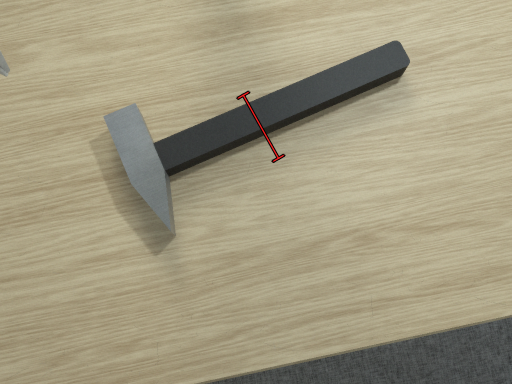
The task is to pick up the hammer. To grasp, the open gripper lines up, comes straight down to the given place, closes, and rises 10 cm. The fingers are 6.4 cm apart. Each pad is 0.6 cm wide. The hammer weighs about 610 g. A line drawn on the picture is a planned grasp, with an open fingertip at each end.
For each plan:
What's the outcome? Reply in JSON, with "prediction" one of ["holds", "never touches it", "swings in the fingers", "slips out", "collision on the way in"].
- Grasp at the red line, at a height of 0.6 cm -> {"prediction": "swings in the fingers"}
